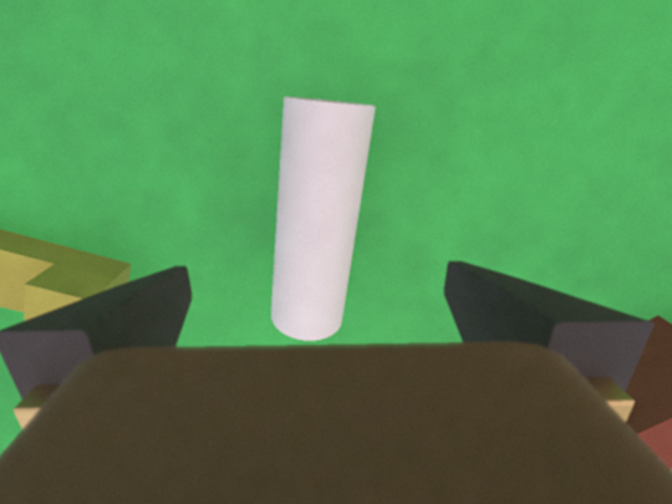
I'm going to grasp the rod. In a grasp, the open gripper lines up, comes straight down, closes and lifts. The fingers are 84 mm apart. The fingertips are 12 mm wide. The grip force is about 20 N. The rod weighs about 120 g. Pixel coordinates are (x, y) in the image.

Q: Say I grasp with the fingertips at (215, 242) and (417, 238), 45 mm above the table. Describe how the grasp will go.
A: The fingers miss it, and close on air.
